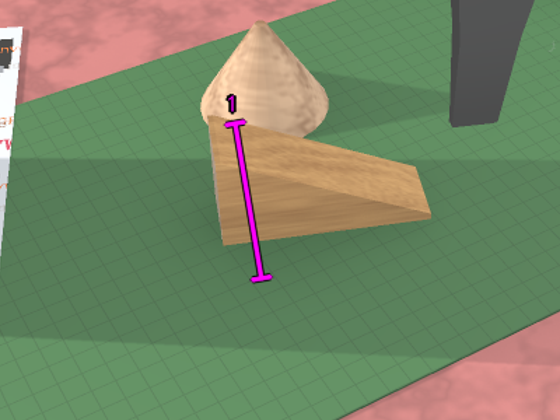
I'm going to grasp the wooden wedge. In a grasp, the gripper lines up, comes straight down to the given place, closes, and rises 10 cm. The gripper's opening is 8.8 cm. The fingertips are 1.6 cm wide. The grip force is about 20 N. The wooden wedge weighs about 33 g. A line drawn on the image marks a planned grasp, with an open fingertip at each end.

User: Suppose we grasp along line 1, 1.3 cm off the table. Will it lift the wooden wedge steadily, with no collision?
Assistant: Yes
